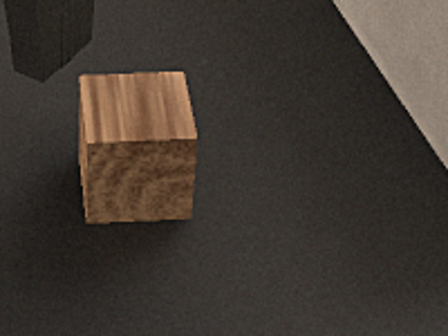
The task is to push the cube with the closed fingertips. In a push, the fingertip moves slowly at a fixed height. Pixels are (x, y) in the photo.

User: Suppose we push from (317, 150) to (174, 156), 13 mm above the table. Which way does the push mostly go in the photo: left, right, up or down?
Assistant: left

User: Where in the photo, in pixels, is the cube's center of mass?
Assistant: (135, 147)

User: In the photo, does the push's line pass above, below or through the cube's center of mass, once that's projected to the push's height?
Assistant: Below it

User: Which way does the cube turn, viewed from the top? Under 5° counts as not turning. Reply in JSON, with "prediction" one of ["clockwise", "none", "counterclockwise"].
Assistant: {"prediction": "clockwise"}
